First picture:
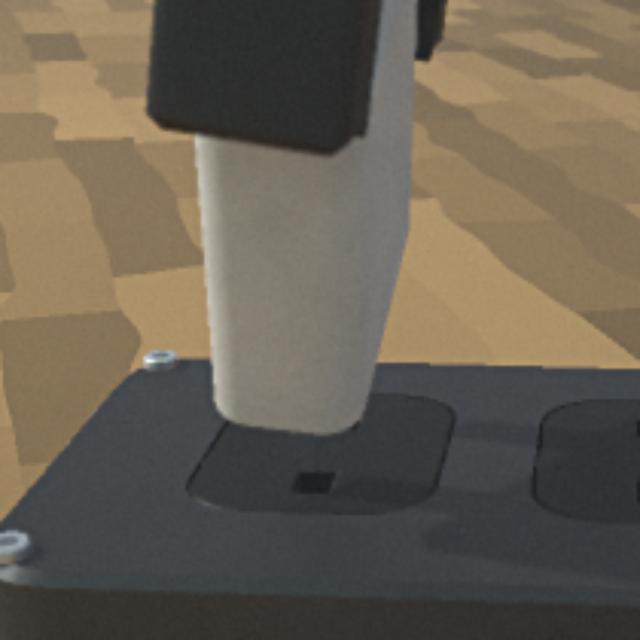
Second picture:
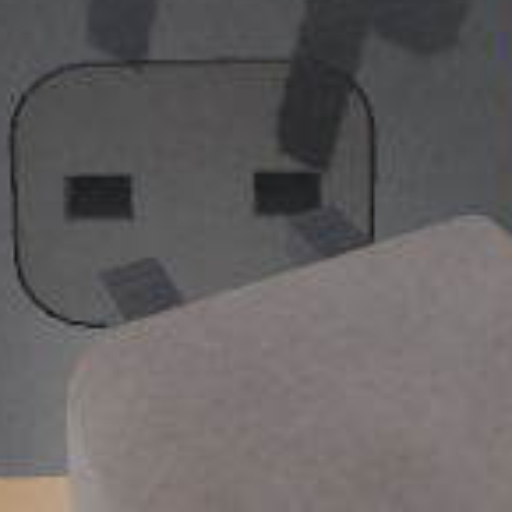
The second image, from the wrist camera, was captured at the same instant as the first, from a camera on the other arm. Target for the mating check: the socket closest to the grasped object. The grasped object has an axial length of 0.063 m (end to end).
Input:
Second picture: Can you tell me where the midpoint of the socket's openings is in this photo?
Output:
x=193, y=195
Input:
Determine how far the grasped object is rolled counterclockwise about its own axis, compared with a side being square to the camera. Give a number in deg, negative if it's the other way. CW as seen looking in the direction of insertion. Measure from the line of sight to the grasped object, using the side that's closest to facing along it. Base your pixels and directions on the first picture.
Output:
-12
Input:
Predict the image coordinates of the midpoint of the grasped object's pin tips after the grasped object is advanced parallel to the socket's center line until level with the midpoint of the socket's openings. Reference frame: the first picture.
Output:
x=322, y=455
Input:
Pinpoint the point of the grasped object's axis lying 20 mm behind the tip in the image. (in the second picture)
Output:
x=322, y=383
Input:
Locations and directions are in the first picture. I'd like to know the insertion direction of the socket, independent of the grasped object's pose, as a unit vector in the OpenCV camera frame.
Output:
[-0.02, 0.96, 0.29]
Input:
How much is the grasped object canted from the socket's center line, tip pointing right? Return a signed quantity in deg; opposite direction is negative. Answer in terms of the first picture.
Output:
-1
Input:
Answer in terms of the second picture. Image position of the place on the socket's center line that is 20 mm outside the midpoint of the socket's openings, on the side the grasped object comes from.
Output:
x=203, y=337
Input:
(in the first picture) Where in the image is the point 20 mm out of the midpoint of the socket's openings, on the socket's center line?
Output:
x=324, y=315
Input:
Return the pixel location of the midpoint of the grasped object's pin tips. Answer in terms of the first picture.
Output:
x=321, y=399
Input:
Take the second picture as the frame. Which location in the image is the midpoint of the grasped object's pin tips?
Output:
x=220, y=251
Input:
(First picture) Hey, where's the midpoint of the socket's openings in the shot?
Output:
x=328, y=448
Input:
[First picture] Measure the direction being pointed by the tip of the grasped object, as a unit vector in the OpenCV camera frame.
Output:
[-0.09, 0.76, 0.64]
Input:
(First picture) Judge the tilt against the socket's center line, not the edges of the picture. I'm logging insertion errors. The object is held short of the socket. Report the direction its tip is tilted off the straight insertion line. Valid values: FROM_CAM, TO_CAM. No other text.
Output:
FROM_CAM
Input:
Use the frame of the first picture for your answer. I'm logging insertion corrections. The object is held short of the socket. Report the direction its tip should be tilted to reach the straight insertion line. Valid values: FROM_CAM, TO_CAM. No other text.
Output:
TO_CAM
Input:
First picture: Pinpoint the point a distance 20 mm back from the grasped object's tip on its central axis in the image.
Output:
x=319, y=292
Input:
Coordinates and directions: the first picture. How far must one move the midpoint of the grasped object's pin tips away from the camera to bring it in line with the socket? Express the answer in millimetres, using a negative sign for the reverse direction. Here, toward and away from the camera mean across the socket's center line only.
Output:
2.4
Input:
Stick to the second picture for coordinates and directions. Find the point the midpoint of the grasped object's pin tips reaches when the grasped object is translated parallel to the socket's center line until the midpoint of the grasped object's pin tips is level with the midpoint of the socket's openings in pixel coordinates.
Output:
x=214, y=198
